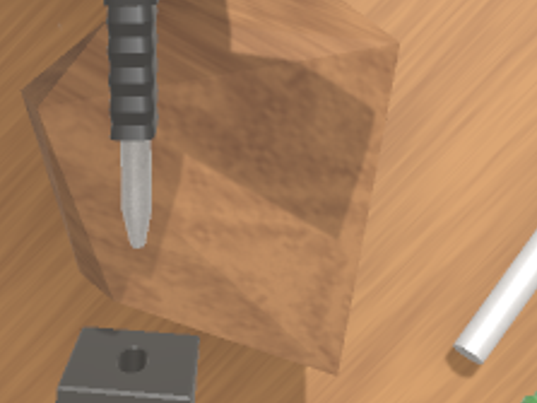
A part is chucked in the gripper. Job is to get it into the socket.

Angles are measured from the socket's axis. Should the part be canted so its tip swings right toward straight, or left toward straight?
Left
